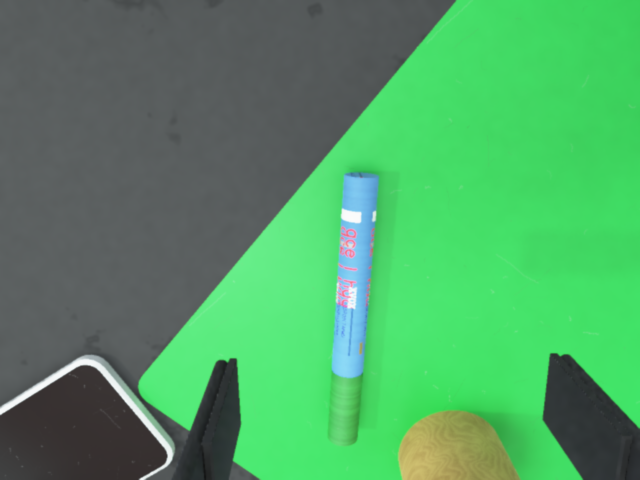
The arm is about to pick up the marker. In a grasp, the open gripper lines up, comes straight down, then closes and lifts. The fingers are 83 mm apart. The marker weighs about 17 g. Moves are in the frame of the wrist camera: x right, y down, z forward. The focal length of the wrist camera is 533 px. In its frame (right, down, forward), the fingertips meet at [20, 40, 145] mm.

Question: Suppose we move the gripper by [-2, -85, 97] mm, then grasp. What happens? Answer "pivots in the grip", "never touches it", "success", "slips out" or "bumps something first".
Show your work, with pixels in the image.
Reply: Open fingertips: [267, 143] and [450, 140]
Their height above the table: 8 mm
Way in: clear.
Between the pads: nothing. They close 4 mm to the side of it.
Answer: never touches it

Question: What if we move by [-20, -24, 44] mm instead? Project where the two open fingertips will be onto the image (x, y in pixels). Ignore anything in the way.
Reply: [201, 287] and [436, 283]

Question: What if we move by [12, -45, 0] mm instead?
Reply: [282, 226] and [588, 221]
